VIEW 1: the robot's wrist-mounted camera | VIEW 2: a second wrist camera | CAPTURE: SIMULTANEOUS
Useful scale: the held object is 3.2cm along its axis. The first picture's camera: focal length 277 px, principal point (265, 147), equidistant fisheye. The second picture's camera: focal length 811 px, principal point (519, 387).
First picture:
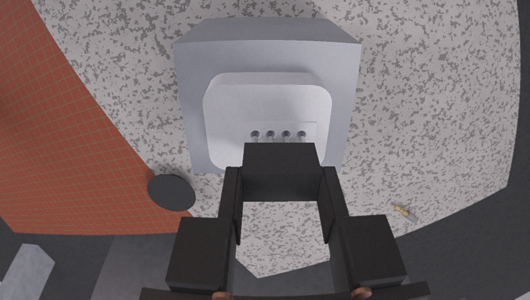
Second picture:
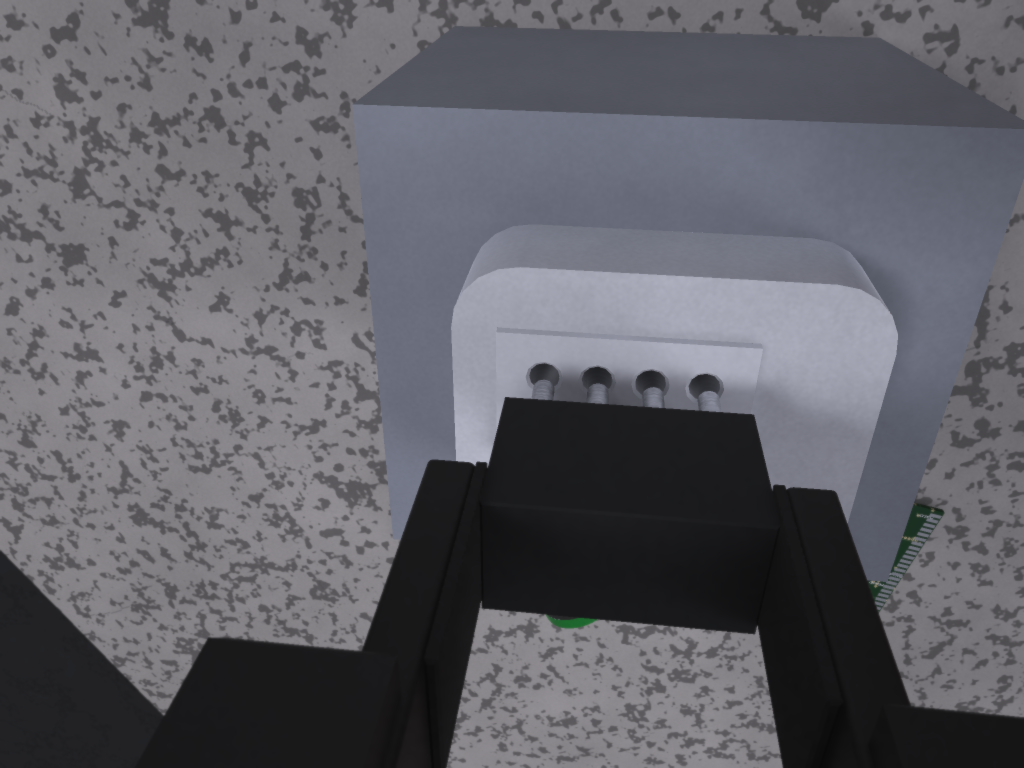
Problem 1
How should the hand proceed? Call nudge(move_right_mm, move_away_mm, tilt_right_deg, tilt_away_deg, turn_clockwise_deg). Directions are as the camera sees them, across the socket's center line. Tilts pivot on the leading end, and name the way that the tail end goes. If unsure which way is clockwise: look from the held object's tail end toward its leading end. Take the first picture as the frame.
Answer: nudge(0.3, -0.2, 0, 0, 0)
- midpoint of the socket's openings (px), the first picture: (278, 141)
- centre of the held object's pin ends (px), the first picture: (278, 145)
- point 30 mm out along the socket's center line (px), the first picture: (281, 179)
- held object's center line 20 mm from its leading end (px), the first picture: (280, 169)
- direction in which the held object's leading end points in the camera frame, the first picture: [0.00, -0.57, 0.82]
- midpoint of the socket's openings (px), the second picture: (621, 405)
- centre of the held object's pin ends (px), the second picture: (623, 417)
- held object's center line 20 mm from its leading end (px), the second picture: (622, 503)
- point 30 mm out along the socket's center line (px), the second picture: (620, 538)
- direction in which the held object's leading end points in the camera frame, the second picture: [0.11, -0.52, 0.85]
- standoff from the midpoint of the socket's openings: 0.34 cm
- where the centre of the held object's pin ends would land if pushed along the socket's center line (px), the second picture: (623, 405)
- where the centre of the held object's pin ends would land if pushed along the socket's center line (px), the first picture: (278, 141)
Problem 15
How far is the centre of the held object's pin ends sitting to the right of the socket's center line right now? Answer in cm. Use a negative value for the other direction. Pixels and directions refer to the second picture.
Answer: 0.03
